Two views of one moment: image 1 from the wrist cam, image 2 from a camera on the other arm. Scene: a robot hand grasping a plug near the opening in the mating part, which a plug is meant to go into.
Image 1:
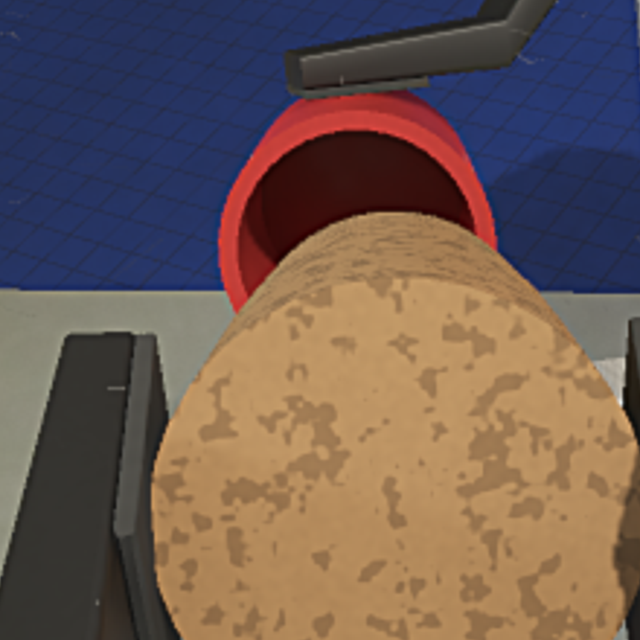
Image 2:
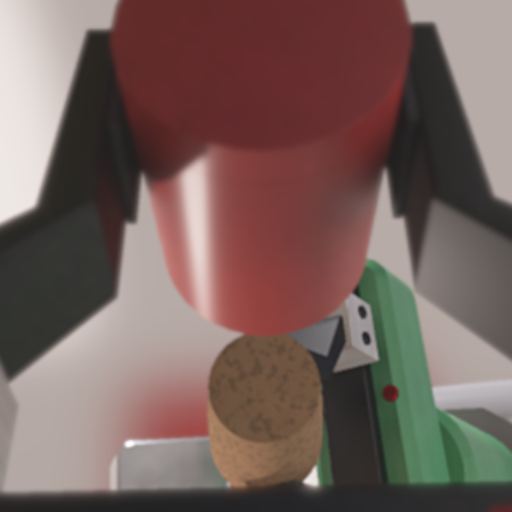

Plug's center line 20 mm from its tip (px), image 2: (265, 410)
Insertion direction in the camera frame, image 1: [-0.03, -0.26, 0.97]
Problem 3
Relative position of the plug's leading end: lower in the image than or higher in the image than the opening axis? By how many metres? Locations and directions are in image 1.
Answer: Higher, 0.0012 m
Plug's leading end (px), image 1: (394, 359)
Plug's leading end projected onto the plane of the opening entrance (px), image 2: (259, 259)
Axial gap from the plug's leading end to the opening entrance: 0.0638 m
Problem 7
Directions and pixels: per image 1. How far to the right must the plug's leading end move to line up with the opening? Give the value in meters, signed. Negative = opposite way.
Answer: -0.0037
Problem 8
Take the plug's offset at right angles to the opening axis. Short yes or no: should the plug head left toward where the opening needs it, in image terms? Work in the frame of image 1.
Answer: Yes
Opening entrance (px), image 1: (357, 250)
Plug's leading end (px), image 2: (264, 384)
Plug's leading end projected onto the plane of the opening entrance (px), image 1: (390, 239)
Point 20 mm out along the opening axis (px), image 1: (355, 281)
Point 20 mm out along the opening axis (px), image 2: (266, 286)
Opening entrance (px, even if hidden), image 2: (265, 235)
